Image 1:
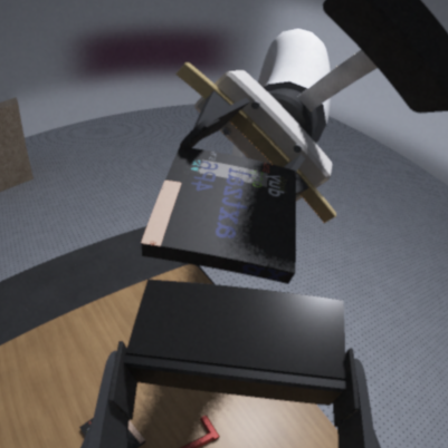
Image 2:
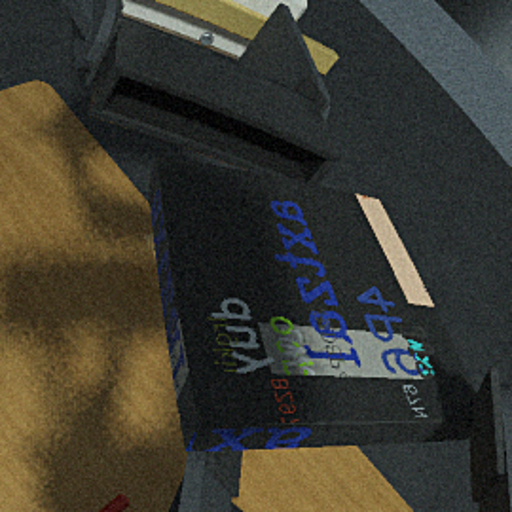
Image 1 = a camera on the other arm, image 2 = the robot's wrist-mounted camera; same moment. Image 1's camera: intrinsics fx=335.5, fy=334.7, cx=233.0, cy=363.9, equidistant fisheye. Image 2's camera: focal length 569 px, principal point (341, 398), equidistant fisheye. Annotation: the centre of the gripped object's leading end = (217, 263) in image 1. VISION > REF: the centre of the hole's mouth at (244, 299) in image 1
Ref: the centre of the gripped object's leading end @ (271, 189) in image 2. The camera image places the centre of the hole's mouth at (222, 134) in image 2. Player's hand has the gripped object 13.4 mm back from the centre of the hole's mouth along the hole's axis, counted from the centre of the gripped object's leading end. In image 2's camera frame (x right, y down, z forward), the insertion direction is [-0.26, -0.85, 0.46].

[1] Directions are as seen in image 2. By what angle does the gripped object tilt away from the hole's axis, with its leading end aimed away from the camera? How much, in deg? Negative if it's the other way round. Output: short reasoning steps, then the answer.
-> If it were straight, the gripped object would be seen about 41° from end-on
It's seen about 40° from end-on
Its rear end leans 41 - 40 = 1° nearer to the camera, so its leading end points further from the camera
Answer: 1
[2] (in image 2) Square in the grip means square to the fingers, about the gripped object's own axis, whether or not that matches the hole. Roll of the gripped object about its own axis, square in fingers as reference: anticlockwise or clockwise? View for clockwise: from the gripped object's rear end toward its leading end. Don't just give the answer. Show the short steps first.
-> Across its leading end, its midline runs from (152, 170) to (371, 210)
Square in the fingers, that would run from (152, 219) to (386, 166)
So it's rolled about 29° clockwise
Answer: Clockwise
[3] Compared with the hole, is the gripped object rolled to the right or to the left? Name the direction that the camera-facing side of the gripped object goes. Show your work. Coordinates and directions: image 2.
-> Across its leading end, its midline runs from (152, 170) to (371, 210)
Matched to the hole, that would run from (160, 150) to (360, 224)
So it's rolled about 11° to the left
Answer: Left
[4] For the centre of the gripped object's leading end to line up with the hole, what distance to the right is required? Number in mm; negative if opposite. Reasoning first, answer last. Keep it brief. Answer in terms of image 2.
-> Leading end at (271, 189), hole at (222, 134)
Gap along the axis ≈ 13.4 mm
Pushed straight in, it lands at (260, 151)
Its miss has a component of 32.3 px to the right
Scale that way ≈ 4.71 px/mm
Offset = 32.3 / 4.71 = 6.9 mm
Answer: -6.9
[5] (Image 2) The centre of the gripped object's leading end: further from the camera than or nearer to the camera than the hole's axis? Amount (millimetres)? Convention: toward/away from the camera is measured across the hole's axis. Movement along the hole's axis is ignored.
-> 7.1 mm further
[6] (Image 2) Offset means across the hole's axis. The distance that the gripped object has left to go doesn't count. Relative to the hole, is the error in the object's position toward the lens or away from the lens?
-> Away from the lens
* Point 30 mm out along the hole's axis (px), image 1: (253, 229)
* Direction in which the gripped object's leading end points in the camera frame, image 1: [-0.11, 0.93, -0.36]
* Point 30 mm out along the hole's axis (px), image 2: (242, 229)
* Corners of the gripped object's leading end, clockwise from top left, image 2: (157, 155), (378, 199), (364, 221), (147, 184)
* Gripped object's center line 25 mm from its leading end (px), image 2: (301, 276)
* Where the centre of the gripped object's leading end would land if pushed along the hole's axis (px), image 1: (210, 297)
